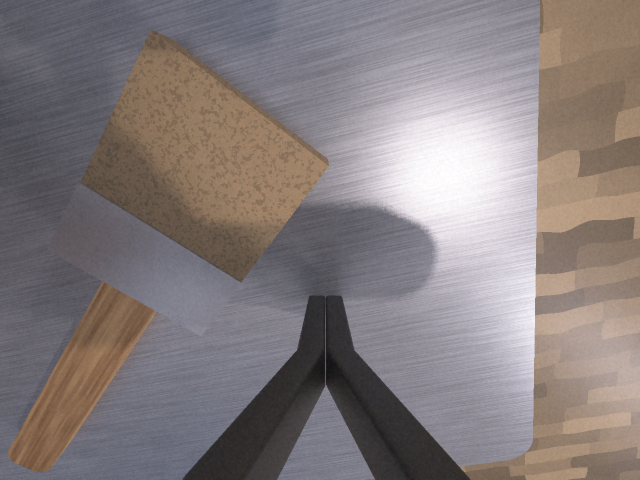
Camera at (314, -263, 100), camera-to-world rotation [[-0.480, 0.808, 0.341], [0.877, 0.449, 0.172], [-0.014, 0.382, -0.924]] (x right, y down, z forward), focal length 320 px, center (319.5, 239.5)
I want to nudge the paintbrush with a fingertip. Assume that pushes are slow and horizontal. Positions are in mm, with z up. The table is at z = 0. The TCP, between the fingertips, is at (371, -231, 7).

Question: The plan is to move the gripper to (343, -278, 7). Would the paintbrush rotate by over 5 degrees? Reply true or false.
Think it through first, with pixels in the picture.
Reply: The push goes from (325, 313) to (230, 178).
In the picture, it goes mostly up.
The center of mass is at (141, 281).
The push's line passes right of the center of mass.
Pushing up, right of the center of mass, turns it counterclockwise.
Answer: true
